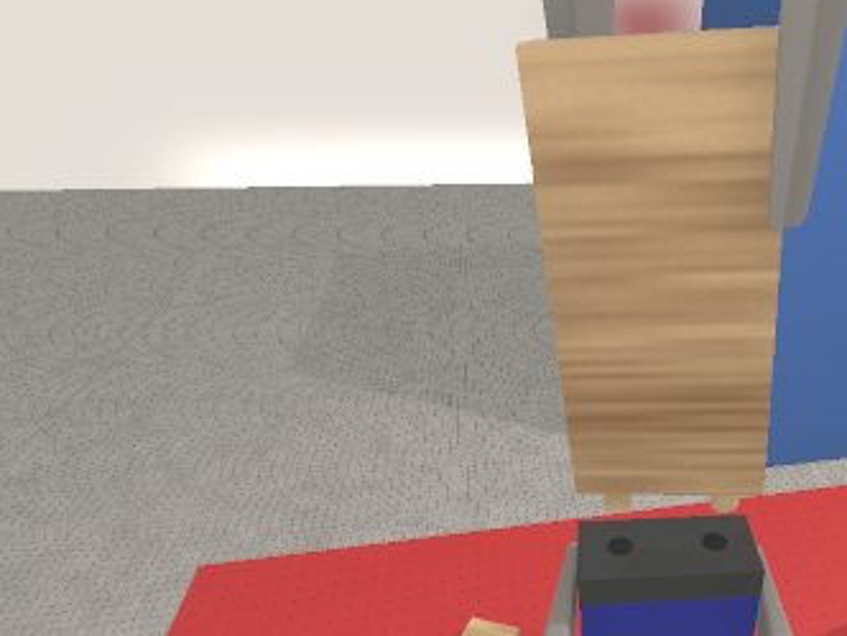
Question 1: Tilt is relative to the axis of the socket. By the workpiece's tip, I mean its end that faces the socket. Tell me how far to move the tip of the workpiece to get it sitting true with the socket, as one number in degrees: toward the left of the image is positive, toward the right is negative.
4°
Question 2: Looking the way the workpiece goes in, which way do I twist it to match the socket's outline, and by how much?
Counterclockwise, 9°
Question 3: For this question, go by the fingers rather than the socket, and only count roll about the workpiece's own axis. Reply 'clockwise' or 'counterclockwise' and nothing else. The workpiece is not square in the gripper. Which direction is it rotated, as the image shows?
counterclockwise
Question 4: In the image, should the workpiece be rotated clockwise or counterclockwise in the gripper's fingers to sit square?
clockwise
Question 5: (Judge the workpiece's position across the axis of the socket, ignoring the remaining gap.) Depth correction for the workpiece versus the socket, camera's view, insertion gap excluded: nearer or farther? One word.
farther
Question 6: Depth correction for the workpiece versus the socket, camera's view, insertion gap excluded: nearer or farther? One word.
farther
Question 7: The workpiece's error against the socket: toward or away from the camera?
Toward
